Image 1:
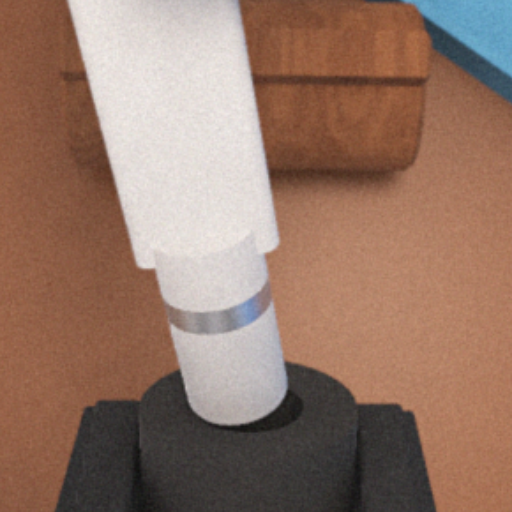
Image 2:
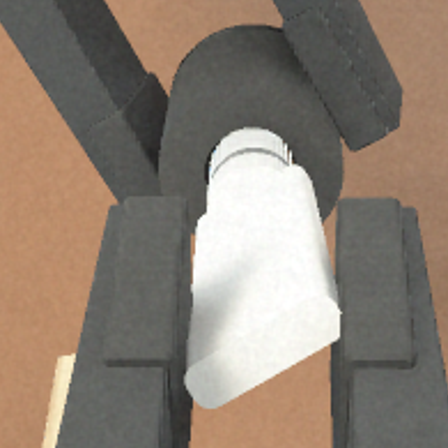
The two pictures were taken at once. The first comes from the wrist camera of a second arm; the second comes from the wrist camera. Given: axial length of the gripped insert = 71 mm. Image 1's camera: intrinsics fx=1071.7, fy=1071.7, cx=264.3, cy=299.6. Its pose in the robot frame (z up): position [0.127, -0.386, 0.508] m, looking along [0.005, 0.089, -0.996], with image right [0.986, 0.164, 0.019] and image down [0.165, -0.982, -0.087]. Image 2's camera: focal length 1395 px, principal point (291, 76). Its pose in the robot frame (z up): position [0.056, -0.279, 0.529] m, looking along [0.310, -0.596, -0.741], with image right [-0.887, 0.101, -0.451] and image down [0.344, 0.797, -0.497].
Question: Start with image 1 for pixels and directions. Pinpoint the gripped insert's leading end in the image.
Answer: (238, 392)
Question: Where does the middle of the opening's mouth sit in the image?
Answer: (248, 405)
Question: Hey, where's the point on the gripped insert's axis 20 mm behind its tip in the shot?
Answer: (208, 252)
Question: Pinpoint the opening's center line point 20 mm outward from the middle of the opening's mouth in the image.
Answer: (250, 250)
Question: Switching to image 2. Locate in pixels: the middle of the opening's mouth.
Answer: (251, 172)
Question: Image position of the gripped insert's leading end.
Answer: (252, 168)
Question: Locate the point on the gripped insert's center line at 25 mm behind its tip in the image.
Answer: (255, 216)
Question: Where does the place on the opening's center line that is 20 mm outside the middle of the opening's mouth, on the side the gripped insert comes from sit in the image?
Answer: (247, 247)
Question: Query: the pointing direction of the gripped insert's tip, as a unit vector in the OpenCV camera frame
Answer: [-0.04, -0.17, 0.98]
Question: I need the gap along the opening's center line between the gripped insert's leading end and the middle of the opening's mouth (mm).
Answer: 2.5 mm
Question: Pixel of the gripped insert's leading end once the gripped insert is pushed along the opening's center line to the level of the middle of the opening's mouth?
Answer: (252, 160)
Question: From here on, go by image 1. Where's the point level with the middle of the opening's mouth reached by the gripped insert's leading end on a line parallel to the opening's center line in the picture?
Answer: (238, 411)
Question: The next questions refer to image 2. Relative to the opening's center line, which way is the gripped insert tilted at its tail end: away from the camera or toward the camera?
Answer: Toward
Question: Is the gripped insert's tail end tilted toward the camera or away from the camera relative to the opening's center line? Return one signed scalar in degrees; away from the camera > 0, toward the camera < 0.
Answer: -15.3
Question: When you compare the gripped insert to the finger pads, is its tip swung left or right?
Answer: Left
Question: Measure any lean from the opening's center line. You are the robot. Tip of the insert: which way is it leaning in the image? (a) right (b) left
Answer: b
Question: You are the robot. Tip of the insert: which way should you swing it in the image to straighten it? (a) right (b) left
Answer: a
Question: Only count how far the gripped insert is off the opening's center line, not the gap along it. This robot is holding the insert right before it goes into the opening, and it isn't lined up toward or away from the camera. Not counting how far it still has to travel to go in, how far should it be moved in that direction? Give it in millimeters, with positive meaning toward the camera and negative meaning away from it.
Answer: -2.0 mm
